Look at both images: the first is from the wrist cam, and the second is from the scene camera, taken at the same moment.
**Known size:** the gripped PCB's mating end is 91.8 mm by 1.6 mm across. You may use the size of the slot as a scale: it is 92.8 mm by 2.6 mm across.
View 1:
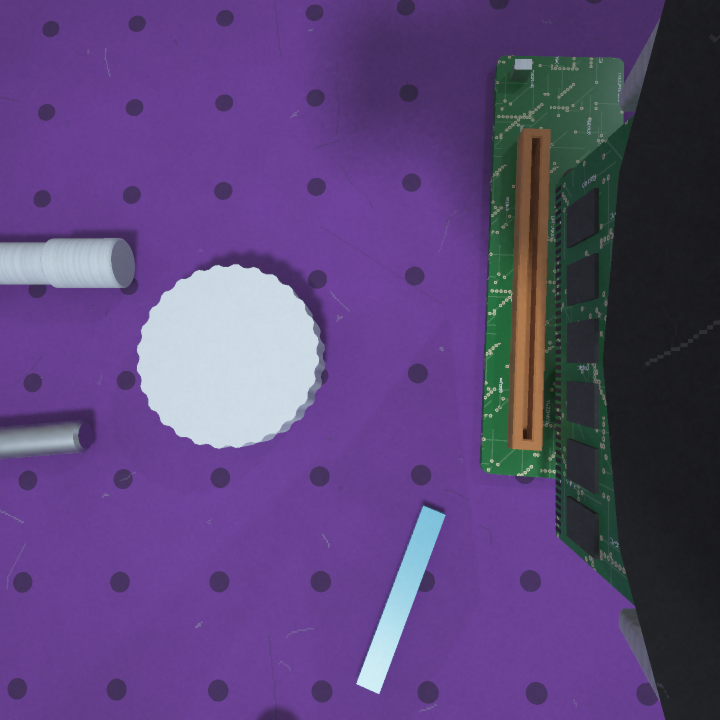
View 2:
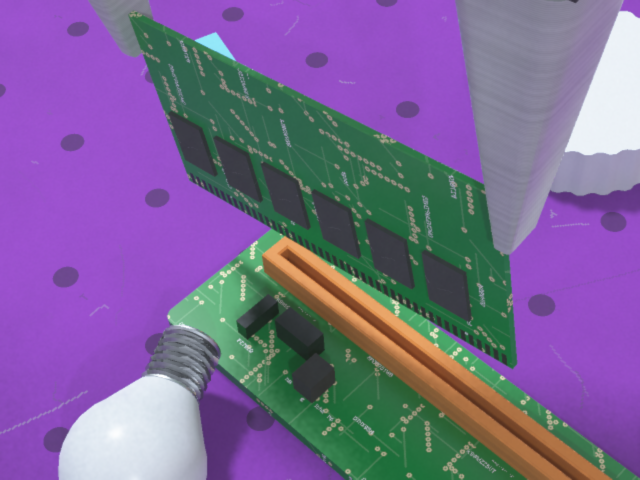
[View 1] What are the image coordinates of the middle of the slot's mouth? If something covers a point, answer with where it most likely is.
[532, 283]
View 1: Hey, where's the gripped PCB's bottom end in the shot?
[558, 360]
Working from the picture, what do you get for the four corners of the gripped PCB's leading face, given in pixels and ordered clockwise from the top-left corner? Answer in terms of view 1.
[555, 193], [561, 193], [561, 526], [555, 526]
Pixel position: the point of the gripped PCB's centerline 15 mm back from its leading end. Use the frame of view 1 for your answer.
[583, 360]
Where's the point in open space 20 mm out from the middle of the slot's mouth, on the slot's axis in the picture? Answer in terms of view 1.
[553, 263]
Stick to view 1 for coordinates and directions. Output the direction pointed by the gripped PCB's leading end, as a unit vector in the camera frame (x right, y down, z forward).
[0.00, 0.00, 1.00]
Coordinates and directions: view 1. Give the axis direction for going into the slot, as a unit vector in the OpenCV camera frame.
[0.06, 0.11, 0.99]
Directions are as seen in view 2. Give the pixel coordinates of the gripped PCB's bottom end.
[338, 264]
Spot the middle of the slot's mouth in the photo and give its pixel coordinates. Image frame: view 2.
[432, 364]
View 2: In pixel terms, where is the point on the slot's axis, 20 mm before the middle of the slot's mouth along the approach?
[435, 311]
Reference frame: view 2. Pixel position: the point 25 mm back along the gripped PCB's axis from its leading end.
[319, 186]
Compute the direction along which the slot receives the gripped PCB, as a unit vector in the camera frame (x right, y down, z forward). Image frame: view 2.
[0.04, 0.61, 0.79]
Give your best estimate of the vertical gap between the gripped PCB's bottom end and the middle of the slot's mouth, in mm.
16.5
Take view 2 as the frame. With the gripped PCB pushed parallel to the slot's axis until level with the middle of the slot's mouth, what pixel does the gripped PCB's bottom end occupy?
[341, 308]
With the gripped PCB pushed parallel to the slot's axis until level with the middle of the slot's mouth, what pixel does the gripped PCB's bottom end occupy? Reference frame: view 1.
[539, 366]
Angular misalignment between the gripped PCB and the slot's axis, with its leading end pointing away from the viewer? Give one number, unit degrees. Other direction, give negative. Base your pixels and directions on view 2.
-2
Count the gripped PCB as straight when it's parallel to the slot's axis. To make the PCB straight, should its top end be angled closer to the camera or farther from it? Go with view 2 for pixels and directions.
It should be angled closer to the camera.
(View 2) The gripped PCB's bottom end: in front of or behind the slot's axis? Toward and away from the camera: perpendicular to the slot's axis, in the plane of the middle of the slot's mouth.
Behind
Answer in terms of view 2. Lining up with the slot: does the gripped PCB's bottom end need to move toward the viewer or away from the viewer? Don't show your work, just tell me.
Toward
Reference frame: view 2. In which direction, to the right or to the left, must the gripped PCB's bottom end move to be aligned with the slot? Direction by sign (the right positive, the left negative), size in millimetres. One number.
+20.0
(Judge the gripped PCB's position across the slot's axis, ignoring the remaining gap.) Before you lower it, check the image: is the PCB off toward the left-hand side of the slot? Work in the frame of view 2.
Yes
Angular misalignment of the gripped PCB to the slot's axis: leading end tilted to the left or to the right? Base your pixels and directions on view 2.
Right
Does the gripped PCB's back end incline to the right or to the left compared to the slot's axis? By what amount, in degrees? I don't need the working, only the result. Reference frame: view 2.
7° left
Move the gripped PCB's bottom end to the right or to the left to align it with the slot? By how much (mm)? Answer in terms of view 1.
1.2 mm left
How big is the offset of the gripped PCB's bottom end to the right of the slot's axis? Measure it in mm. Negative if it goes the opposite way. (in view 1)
+1.2
